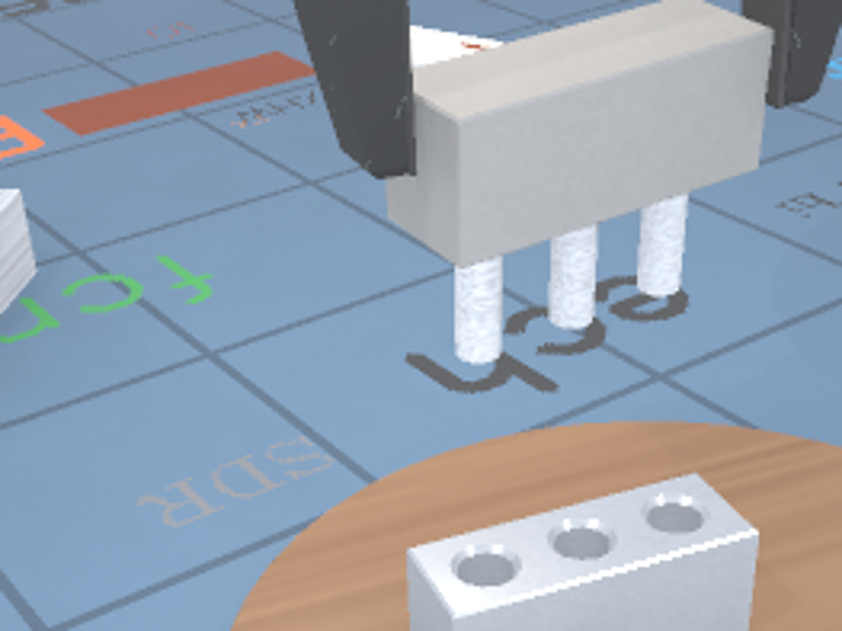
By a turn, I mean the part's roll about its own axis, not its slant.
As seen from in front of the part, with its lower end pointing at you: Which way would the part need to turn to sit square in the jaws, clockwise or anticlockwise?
anticlockwise
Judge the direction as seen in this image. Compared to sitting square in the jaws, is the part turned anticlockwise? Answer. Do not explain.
yes
